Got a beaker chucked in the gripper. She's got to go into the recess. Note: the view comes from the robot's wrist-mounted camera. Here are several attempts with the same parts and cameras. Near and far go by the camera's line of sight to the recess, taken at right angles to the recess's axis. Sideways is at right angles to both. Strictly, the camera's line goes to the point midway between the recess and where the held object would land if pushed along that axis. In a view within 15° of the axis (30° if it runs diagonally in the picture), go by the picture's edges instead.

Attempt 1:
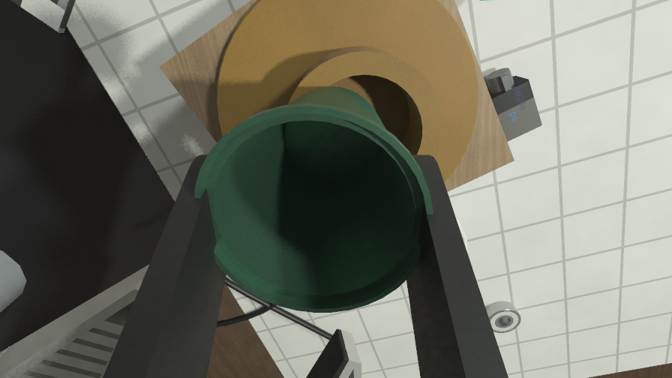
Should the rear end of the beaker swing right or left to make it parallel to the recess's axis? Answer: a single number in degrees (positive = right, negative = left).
3
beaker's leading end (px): (331, 138)
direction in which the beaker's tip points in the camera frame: [0.08, -0.44, 0.89]

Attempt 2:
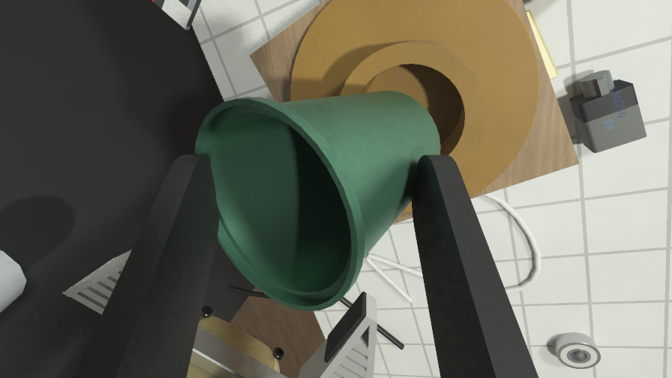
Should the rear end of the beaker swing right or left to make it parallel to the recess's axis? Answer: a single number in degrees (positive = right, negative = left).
19
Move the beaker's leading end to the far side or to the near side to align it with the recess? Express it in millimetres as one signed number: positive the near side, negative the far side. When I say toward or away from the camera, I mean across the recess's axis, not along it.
2.9
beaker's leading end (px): (388, 145)
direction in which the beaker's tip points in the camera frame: [0.60, -0.35, 0.72]

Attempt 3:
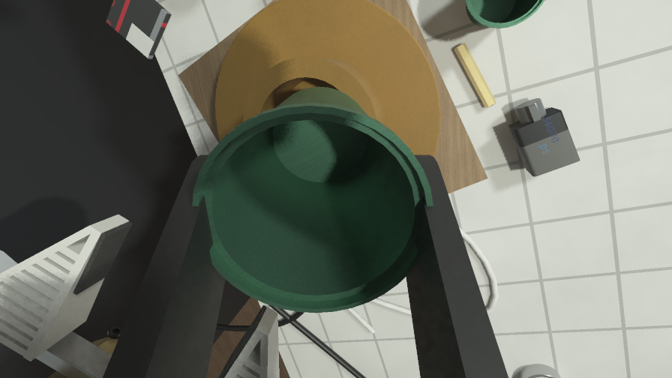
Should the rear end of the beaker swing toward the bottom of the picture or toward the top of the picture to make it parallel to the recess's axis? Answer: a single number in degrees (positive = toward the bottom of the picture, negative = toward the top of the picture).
-14
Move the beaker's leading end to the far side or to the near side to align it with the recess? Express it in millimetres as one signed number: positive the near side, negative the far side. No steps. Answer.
-7.2
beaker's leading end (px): (320, 138)
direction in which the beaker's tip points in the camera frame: [0.00, -0.44, 0.90]

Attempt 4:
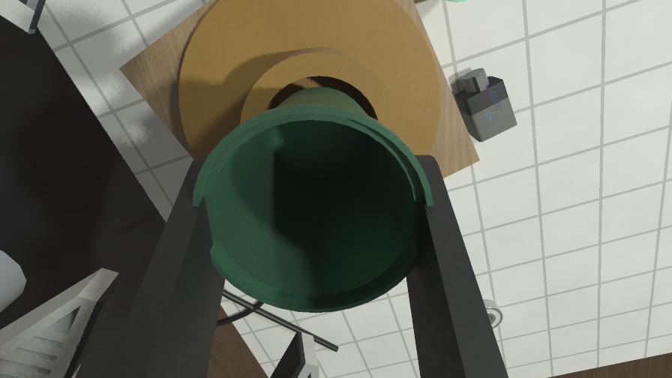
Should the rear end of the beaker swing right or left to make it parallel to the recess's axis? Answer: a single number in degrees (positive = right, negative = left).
0
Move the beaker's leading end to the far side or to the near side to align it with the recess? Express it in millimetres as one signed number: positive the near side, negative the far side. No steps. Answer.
0.0
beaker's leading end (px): (320, 138)
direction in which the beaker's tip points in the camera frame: [0.00, -0.44, 0.90]
